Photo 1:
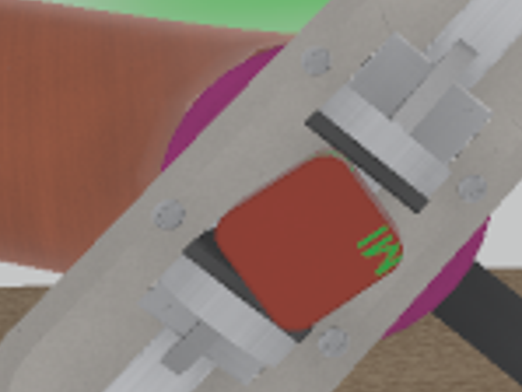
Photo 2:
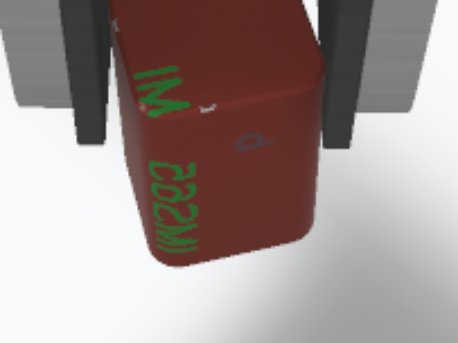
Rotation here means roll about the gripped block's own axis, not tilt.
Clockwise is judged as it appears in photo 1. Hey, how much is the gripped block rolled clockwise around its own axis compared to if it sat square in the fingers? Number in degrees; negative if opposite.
14.8
